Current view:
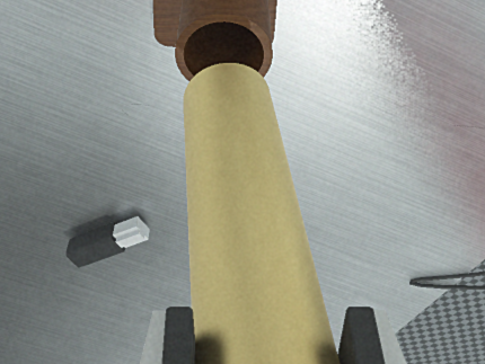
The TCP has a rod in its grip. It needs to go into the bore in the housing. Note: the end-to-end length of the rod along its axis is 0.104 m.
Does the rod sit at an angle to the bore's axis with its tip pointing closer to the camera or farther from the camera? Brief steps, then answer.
If it were straight, the rod would be seen about 39° from end-on
It's seen about 36° from end-on
Its rear end leans 39 - 36 = 3° closer to the camera, so its tip points farther from the camera
Final answer: Farther
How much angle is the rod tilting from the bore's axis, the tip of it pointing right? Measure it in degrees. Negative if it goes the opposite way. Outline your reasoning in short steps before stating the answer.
Tip at [226, 95]
50 mm back along its center line: [245, 227]
If it were straight, that would be at [222, 237]
The difference has a component of 22.3 px right
At about 4.48 px/mm, that's 22.3 / 4.48 = 5.0 mm
Its rear end leans asin(5.0 / 50) = 6° that way, so its tip points left
Final answer: -6
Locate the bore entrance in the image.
[223, 55]
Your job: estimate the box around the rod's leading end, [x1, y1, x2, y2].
[190, 65, 262, 124]
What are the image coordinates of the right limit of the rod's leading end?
[262, 94]
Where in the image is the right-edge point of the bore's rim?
[263, 56]
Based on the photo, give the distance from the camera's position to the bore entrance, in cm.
19.6 cm
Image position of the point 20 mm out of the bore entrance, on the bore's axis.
[222, 95]
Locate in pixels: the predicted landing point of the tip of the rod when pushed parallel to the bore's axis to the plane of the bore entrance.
[227, 56]
